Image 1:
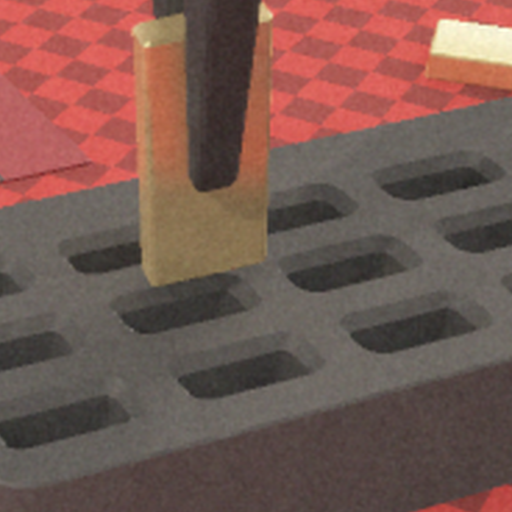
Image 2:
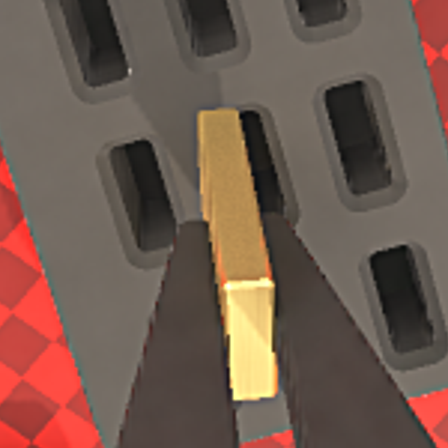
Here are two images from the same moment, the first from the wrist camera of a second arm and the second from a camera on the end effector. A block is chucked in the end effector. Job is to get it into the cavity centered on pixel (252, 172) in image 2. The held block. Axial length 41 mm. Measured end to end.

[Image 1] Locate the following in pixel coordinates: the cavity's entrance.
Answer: (185, 302)

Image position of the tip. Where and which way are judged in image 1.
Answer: (203, 265)

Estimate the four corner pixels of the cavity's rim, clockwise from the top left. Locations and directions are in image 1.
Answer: (118, 303), (227, 277), (252, 301), (141, 328)

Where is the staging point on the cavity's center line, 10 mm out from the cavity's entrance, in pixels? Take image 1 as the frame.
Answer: (193, 245)

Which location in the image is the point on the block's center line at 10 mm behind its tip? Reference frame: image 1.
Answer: (203, 210)

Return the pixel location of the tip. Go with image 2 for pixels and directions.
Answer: (219, 158)

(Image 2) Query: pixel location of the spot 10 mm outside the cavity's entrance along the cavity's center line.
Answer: (256, 202)

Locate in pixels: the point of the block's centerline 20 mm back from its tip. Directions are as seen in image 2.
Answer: (233, 238)

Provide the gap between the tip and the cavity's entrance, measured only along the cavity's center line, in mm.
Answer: 3.0

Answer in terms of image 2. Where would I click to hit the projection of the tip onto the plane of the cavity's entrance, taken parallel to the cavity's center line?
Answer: (218, 150)

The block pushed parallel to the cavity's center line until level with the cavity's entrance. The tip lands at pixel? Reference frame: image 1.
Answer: (201, 281)

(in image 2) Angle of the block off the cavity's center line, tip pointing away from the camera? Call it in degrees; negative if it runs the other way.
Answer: -9

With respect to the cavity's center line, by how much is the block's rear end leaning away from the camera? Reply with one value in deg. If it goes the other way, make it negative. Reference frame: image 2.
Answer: 9

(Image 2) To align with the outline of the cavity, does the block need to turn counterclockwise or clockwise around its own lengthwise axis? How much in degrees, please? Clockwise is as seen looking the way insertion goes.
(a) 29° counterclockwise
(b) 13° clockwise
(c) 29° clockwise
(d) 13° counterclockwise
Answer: d

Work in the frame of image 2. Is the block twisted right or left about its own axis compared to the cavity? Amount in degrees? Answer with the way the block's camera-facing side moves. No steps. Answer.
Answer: 13° right

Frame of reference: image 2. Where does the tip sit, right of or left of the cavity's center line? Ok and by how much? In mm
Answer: 4.9 mm left

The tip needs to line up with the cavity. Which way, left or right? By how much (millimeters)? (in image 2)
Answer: 4.9 mm right

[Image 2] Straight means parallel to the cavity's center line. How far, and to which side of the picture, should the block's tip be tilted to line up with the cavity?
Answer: 2° to the right

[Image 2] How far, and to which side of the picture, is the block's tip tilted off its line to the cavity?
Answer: 2° to the left

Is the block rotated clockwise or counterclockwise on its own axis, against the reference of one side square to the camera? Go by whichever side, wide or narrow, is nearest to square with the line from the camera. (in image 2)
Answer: clockwise

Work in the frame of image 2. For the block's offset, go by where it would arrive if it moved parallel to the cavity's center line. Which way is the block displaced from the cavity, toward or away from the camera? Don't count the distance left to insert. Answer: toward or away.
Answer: toward

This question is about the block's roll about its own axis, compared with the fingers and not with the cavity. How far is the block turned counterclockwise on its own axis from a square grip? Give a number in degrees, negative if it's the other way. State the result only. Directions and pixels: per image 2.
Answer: 0

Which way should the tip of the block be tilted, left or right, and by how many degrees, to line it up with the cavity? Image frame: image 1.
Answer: Left, 7 degrees

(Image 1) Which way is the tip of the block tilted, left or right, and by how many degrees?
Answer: Right, 7 degrees
